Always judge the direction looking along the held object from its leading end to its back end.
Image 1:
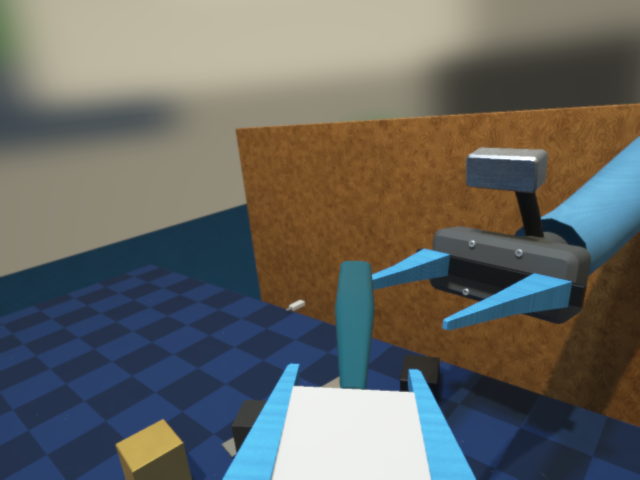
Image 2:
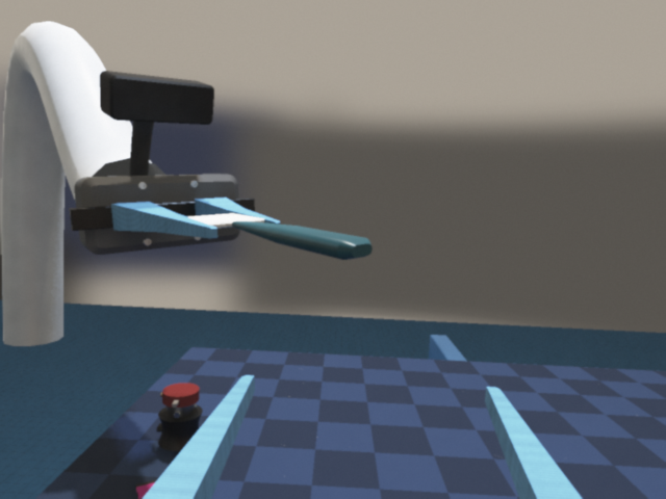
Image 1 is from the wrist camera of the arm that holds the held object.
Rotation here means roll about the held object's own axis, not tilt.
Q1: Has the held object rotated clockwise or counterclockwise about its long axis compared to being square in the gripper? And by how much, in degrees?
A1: 0°
